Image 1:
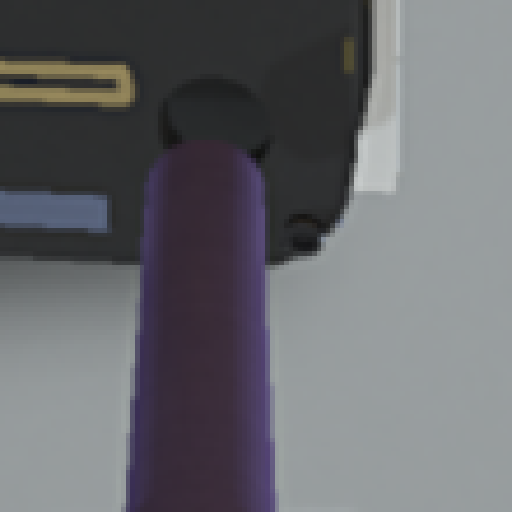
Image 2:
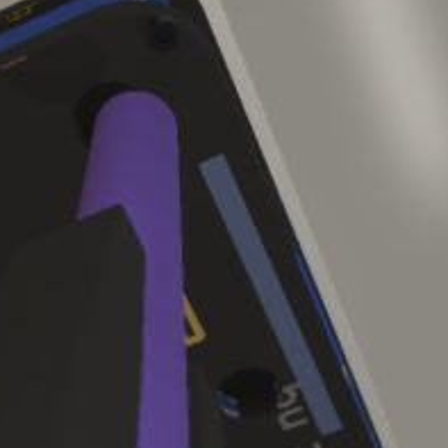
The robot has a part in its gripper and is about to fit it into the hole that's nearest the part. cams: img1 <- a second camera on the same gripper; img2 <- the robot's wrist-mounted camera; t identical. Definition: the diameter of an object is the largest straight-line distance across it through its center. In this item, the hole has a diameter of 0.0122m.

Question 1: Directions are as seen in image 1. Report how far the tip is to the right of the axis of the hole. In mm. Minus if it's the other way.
1.1
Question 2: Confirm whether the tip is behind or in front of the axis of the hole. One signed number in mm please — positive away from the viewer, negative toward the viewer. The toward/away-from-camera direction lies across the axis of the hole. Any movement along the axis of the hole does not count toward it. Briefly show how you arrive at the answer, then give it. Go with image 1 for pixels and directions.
Image 1: tip at x=205, y=190, hole at x=214, y=129
Image 2: tip at x=135, y=132, hole at x=113, y=120
Let g be the gap along the axis, d the offset away from image 1's camera, and s the offset to the right in image 1
s ≈ 1.1 mm
In image 1 it looks 6.3 mm out along the axis: 0.48 g + 0.87 d - 0.01 s = 6.3
In image 2 it looks 3.2 mm across the axis (right is positive): 1.0 d - 0.07 s = 3.2
Solving: g = 7.2 mm, d = 3.3 mm
Answer: 3.3
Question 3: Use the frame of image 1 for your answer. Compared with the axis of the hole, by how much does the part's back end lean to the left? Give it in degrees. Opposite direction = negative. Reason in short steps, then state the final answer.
Tip at x=205, y=190
50 mm back along its center line: x=200, y=499
If it were straight, that would be at x=105, y=497
The difference has a component of 90.0 px to the right
At about 12.6 px/mm, that's 90.0 / 12.6 = 7.1 mm
Its back end leans asin(7.1 / 50) = 8° that way, so its tip points to the left
Answer: -8
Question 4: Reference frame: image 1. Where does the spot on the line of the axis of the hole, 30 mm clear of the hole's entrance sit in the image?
x=163, y=281
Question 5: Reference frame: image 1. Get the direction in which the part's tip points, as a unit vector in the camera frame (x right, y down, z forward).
[-0.08, -0.49, 0.87]
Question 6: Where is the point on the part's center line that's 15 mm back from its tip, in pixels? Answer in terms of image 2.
x=133, y=168
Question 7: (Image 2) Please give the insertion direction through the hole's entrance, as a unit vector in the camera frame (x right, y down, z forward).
[-0.05, -0.60, 0.80]
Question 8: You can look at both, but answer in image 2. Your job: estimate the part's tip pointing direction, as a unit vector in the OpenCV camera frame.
[0.01, -0.48, 0.88]
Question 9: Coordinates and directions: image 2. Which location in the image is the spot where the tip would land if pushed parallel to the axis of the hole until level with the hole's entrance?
x=134, y=111
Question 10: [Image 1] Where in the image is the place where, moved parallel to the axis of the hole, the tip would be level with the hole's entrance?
x=215, y=158
